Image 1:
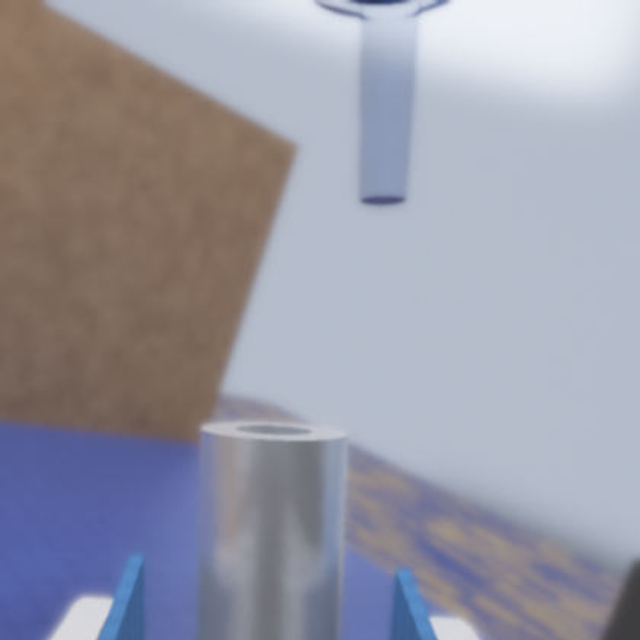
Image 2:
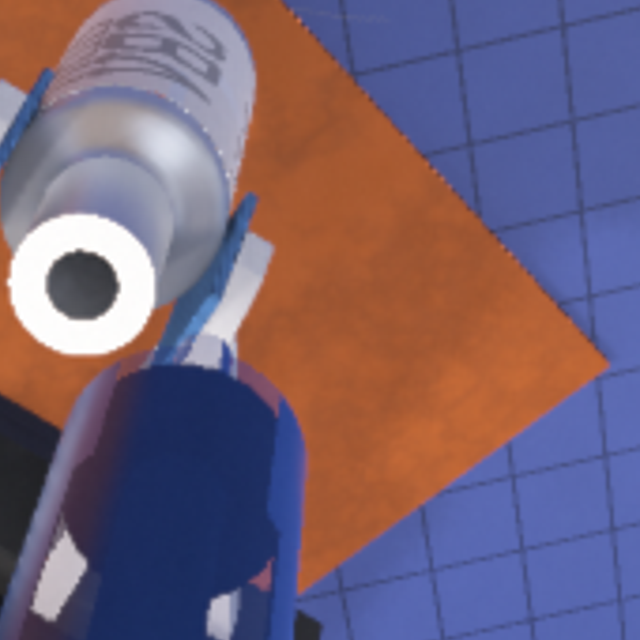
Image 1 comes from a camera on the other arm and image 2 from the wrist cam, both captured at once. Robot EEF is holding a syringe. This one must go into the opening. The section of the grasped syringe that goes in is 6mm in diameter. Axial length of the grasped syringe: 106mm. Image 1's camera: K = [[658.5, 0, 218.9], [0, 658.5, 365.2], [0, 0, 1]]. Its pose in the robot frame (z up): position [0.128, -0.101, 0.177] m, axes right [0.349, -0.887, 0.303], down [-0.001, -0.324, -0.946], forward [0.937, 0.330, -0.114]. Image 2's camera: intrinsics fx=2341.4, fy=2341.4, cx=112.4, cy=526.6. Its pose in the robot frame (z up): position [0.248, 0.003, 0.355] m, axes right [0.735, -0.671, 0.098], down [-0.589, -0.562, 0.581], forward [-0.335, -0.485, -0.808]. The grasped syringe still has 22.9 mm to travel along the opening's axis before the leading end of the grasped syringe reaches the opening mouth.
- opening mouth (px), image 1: [273, 429]
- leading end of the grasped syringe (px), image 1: [382, 201]
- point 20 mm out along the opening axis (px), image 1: [281, 211]
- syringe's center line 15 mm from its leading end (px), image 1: [388, 52]
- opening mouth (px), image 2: [82, 285]
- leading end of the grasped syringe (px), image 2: [204, 359]
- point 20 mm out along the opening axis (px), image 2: [54, 358]
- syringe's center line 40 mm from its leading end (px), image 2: [162, 558]
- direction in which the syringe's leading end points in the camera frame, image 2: [0.11, -0.40, 0.91]
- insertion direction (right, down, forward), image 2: [0.11, -0.40, 0.91]
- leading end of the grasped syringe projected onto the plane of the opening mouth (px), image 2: [221, 275]
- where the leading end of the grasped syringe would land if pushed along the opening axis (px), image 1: [373, 424]
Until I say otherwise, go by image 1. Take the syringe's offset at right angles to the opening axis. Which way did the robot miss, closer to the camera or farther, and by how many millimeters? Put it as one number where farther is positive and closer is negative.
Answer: +9 mm
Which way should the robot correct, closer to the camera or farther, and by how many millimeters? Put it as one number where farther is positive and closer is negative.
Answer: -9 mm
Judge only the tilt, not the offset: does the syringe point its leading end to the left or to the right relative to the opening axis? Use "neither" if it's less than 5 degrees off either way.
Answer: neither
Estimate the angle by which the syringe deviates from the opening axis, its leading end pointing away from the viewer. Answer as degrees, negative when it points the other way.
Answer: 0
